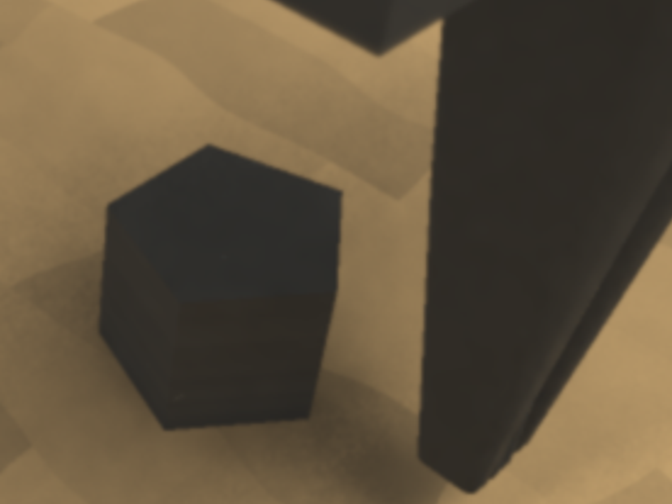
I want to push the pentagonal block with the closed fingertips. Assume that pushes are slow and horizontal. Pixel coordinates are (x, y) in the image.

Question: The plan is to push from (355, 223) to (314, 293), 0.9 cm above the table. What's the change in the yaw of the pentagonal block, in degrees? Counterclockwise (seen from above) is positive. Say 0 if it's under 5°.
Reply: -26
